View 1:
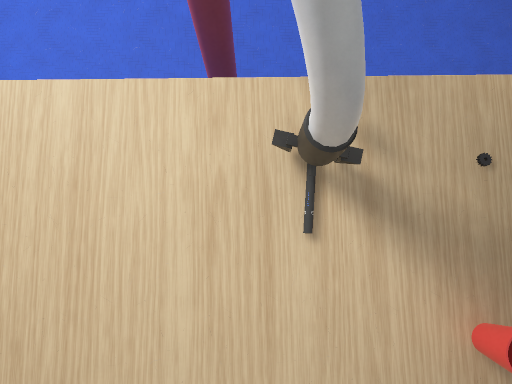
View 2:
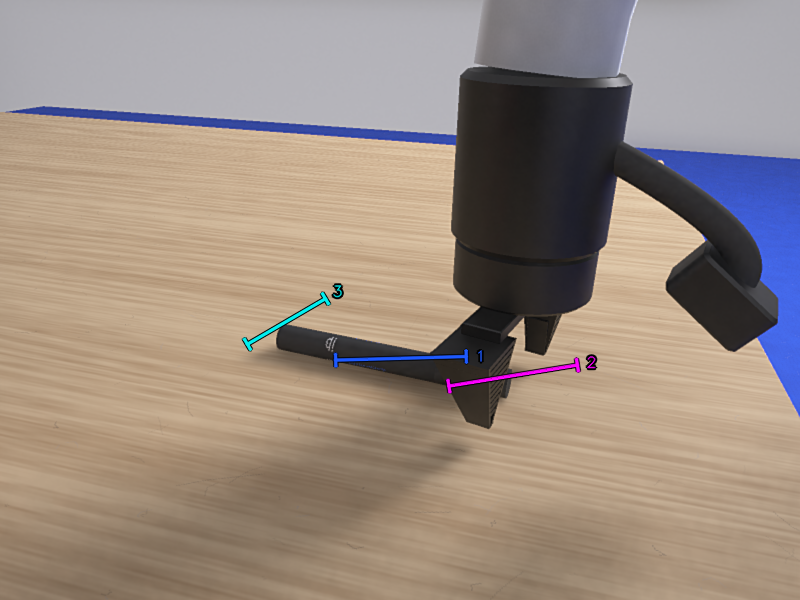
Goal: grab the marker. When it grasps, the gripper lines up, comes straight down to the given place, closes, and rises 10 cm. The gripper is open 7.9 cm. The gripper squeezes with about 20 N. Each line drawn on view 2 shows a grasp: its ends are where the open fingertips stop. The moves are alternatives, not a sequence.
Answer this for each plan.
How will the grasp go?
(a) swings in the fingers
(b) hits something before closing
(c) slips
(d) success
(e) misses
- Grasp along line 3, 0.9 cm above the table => e
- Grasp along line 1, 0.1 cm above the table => b
